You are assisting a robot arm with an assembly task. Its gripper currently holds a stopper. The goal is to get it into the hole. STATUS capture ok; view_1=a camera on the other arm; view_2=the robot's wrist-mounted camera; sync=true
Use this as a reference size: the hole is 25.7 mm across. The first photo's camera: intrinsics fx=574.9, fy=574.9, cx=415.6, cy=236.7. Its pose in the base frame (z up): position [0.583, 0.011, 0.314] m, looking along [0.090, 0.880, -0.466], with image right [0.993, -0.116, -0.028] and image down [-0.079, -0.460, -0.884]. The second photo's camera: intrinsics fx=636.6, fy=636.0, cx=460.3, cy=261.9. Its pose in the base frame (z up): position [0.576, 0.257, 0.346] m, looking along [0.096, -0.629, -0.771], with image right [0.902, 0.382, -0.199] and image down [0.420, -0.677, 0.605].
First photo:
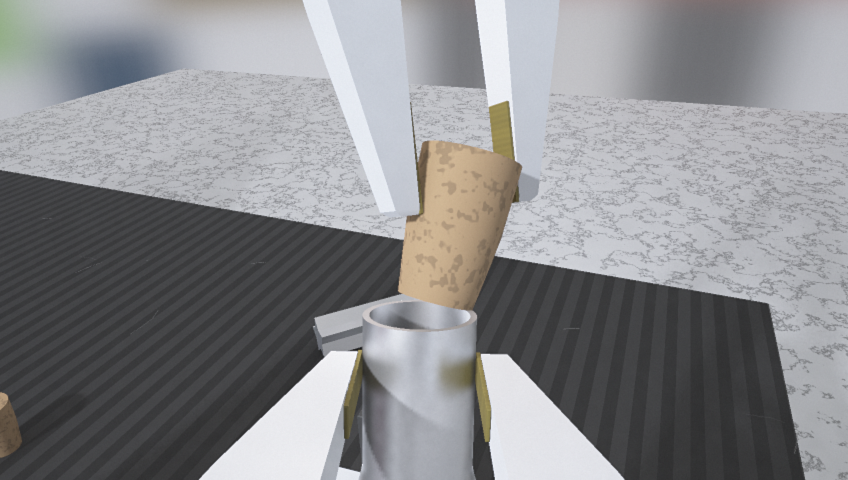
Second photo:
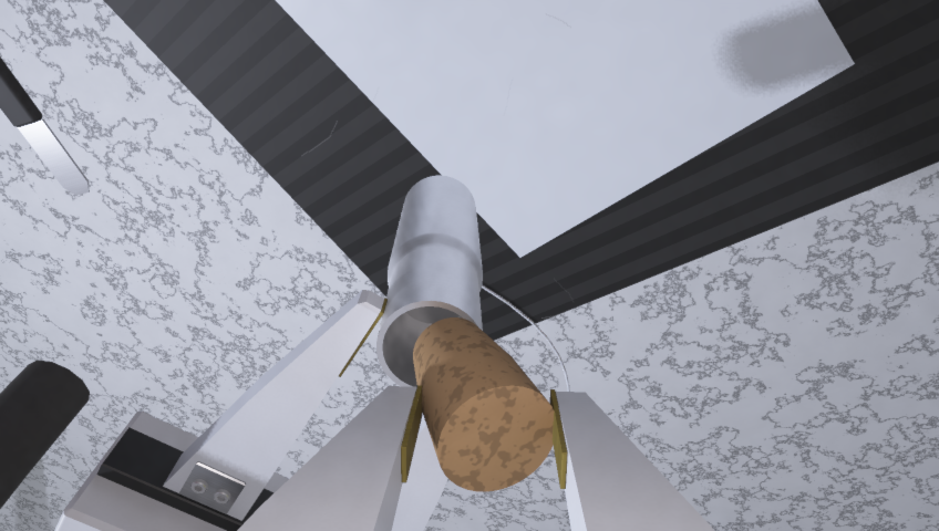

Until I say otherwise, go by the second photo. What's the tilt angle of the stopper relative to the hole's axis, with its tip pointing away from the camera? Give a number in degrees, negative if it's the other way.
1
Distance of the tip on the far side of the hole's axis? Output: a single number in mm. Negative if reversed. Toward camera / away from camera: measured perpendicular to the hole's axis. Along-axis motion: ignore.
-1
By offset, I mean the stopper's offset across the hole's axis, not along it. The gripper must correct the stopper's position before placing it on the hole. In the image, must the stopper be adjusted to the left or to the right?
To the left
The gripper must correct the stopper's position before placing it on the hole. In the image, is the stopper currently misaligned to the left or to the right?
To the right
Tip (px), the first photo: (435, 300)
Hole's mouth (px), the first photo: (419, 314)
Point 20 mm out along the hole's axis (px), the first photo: (420, 236)
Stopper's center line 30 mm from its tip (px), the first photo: (463, 188)
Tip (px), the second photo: (449, 351)
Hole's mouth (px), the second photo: (430, 349)
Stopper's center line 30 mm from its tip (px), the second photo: (485, 416)
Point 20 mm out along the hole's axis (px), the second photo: (427, 391)
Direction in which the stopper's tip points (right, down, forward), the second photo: [-0.28, -0.36, 0.89]
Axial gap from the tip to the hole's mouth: 3 mm
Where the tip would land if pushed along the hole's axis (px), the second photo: (449, 345)
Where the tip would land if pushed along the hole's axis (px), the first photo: (434, 310)
